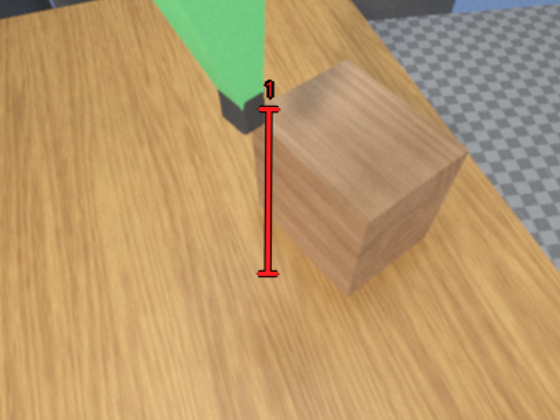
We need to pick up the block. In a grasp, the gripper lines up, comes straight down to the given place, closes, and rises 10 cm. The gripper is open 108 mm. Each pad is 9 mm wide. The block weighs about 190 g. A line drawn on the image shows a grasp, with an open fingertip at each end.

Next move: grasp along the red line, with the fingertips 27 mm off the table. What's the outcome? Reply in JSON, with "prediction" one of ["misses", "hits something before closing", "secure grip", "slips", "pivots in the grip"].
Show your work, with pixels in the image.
Open fingertips: [268, 109] and [267, 273]
Way in: clear.
The fingers overlap it by 44 mm from their tips.
They meet a corner or a slope.
That's too steep for friction to hold.
Answer: {"prediction": "slips"}
